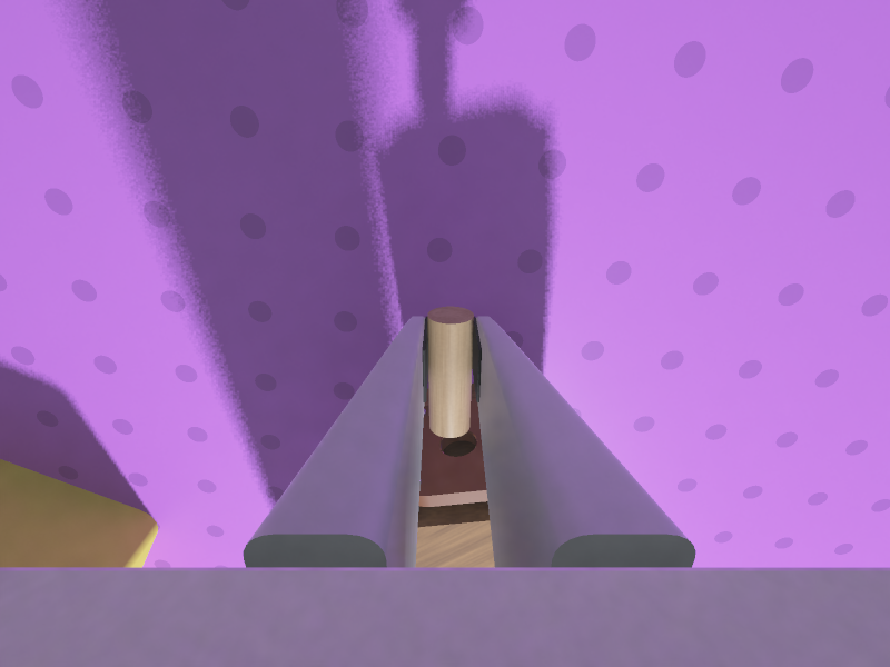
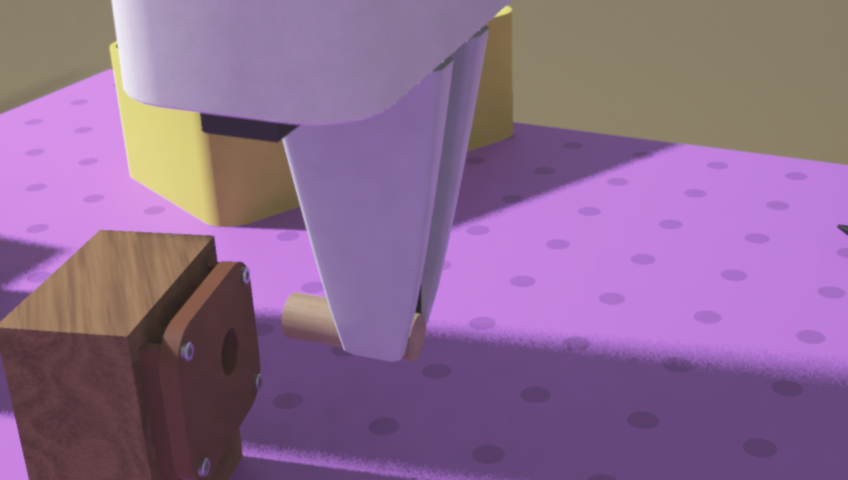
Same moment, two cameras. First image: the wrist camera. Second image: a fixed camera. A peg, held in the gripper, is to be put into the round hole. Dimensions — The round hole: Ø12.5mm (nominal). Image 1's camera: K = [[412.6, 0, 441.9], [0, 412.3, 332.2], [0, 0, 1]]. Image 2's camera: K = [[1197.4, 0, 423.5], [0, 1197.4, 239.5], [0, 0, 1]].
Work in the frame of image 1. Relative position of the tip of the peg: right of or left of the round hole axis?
left
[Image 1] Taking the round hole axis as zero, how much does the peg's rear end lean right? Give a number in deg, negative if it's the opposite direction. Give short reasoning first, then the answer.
Tip at (449, 424)
30 mm back along its center line: (450, 332)
If it were straight, that would be at (433, 335)
The difference has a component of 17.5 px right
At about 3.79 px/mm, that's 17.5 / 3.79 = 4.6 mm
Its rear end leans asin(4.6 / 30) = 9° that way, so its tip points left
Answer: 9
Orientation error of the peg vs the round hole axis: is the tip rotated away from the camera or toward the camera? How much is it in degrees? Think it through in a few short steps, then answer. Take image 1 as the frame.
Tip at (449, 424)
30 mm back along its center line: (450, 332)
If it were straight, that would be at (433, 335)
The difference has a component of 1.0 px away from the camera
At about 1.7 px/mm, that's 1.0 / 1.7 = 0.6 mm
Its rear end leans asin(0.6 / 30) = 1° that way, so its tip points toward the camera
Answer: toward, 1°
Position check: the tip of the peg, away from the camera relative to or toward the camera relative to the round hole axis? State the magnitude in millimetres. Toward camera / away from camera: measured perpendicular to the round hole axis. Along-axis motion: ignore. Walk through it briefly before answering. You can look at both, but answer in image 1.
Image 1: tip at (449, 424), round hole at (458, 442)
Image 2: tip at (291, 314), round hole at (230, 352)
Let g be the gap along the axis, d the offset away from image 1's camera, and s the offset to the right in image 1
s ≈ -1.7 mm
In image 1 it looks 5.4 mm out along the axis: 0.75 g + 0.66 d + 0.01 s = 5.4
In image 2 it looks -10.9 mm across the axis (down is positive): 0.79 d + 0.61 s = -10.9
Solving: g = 18.2 mm, d = -12.5 mm
Answer: toward, 12.5 mm
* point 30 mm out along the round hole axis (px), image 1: (445, 368)
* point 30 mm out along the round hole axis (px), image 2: (338, 360)
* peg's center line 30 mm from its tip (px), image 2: (398, 334)
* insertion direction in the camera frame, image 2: [-0.98, -0.05, 0.21]
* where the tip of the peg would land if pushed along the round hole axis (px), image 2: (225, 310)
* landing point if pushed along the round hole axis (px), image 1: (458, 470)
